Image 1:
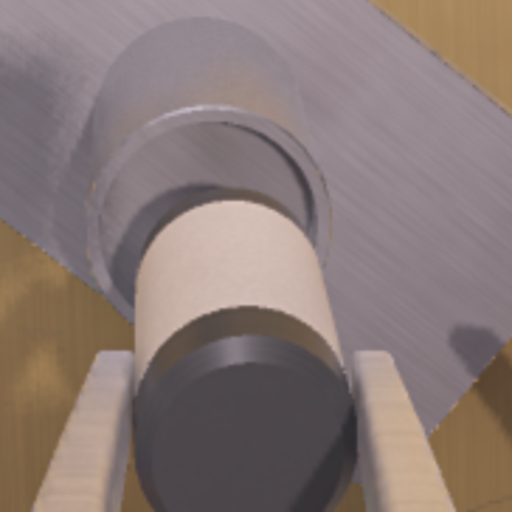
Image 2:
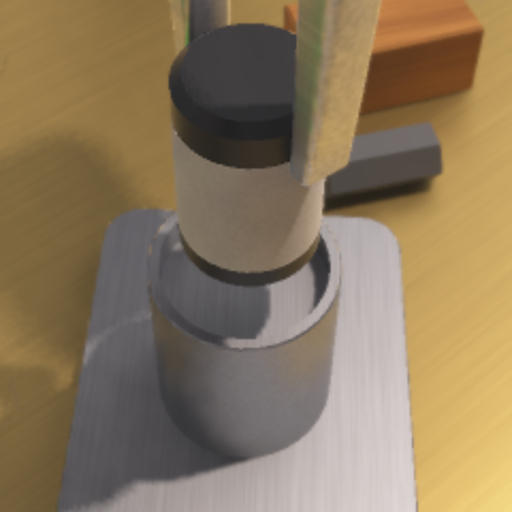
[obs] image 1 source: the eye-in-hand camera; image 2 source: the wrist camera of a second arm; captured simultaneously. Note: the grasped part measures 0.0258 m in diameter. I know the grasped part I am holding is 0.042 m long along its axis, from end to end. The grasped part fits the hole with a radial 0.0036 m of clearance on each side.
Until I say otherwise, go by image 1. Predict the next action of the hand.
It's lined up and straight, so push it straight in.
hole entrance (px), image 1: (209, 228)
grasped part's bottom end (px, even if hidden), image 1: (226, 269)
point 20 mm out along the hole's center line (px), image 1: (215, 297)
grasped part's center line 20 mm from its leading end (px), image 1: (235, 346)
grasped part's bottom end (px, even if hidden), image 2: (249, 232)
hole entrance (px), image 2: (244, 262)
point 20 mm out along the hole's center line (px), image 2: (244, 198)
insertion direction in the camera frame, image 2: [0.02, 0.72, 0.70]
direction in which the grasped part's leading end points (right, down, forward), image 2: [0.02, 0.72, 0.70]
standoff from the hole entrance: 12.0 mm
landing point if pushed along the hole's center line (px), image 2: (249, 270)
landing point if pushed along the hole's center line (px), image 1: (222, 230)
